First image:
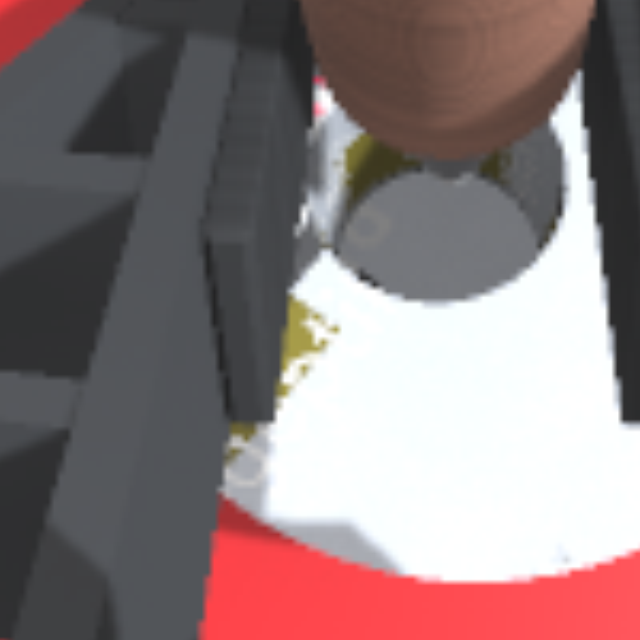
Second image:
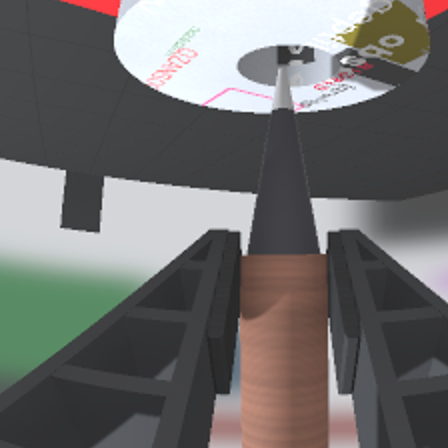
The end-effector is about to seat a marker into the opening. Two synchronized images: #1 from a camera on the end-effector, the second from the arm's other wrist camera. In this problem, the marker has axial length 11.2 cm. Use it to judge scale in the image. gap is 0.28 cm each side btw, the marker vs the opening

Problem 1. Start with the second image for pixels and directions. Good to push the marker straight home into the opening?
Yes. It's lined up and straight, so guide it straight in.
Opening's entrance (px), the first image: [436, 179]
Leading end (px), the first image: [451, 178]
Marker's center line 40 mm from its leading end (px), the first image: [448, 21]
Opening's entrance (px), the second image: [288, 68]
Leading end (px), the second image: [282, 69]
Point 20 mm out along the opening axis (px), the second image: [288, 161]
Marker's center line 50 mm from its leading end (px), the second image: [284, 317]
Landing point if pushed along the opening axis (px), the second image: [282, 68]
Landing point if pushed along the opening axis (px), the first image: [451, 178]
